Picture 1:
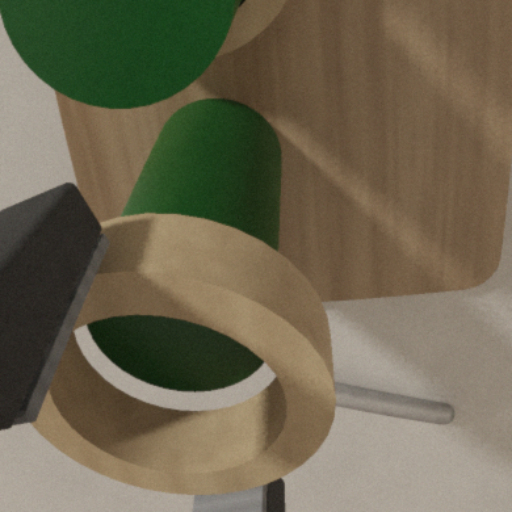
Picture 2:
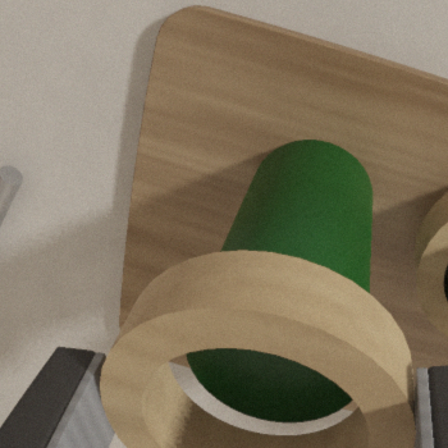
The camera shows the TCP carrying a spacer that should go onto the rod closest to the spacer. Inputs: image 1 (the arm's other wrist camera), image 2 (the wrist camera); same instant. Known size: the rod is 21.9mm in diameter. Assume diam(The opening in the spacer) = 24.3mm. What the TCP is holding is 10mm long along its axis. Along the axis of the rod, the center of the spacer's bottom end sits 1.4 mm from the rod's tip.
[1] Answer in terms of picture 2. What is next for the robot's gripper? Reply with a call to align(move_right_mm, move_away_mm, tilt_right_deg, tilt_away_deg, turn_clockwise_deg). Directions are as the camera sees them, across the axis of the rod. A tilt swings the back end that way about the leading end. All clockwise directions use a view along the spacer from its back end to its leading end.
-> align(0.7, 0.0, 0, 0, 0)
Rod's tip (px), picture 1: (177, 327)
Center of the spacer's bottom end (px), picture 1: (177, 340)
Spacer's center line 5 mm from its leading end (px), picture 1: (171, 372)
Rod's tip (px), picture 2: (274, 362)
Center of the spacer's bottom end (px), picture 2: (266, 369)
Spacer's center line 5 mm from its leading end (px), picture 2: (259, 400)
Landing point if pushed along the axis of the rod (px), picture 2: (268, 361)
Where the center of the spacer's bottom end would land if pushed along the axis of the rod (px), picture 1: (179, 332)
